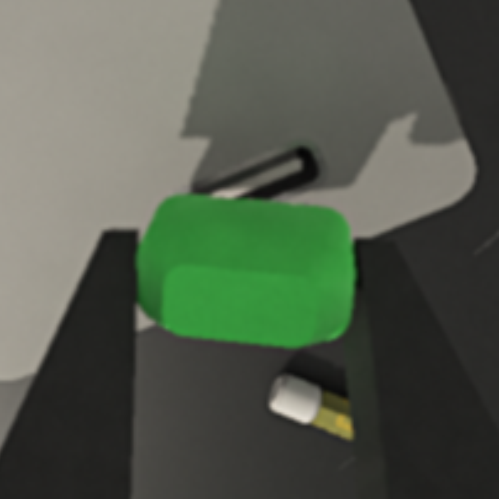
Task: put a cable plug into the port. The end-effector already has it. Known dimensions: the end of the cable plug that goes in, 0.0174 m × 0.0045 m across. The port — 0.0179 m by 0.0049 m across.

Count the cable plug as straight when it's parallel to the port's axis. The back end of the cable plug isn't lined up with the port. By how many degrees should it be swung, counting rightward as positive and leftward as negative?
+6°

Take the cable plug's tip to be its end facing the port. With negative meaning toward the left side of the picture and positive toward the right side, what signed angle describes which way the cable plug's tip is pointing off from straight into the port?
+6°

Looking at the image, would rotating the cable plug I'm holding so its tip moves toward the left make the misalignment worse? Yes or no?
No

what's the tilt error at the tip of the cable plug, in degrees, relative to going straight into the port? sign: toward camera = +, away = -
-11°

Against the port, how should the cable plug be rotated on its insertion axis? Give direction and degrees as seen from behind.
Anticlockwise 27°

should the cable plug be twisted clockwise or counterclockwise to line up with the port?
counterclockwise

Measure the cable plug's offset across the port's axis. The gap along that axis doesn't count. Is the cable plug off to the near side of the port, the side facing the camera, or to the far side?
far

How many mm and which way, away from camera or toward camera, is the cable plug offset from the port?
2.2 mm away from the camera.

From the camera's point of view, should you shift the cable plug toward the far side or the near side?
The near side
